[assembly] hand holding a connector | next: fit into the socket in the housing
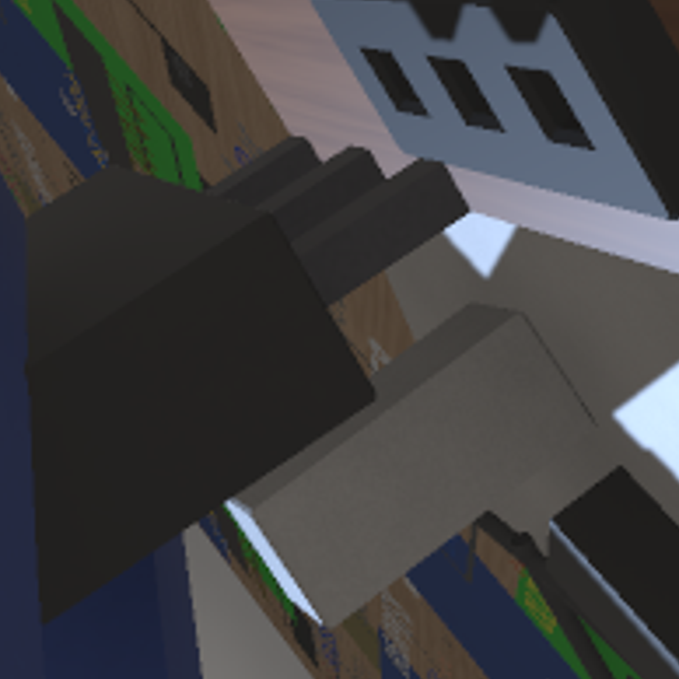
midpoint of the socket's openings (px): (464, 93)
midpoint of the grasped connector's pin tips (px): (372, 169)
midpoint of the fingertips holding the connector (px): (33, 330)
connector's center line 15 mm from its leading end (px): (192, 287)
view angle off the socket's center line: 70.9°
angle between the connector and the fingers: 67.1°
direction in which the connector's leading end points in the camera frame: [0.84, -0.52, 0.16]
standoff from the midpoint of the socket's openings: 9.2 mm
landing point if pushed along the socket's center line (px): (476, 93)

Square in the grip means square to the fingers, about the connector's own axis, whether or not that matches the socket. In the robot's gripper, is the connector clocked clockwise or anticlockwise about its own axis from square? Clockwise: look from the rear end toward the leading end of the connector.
anticlockwise

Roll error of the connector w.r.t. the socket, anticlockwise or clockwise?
anticlockwise

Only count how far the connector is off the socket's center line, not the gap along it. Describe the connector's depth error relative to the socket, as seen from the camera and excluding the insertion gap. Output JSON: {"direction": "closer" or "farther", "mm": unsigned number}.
{"direction": "closer", "mm": 2.0}

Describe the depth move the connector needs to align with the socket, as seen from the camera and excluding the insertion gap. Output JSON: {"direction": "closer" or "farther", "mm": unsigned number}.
{"direction": "farther", "mm": 2.0}

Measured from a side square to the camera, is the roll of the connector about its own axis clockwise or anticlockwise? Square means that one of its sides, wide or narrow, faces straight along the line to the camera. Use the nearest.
clockwise
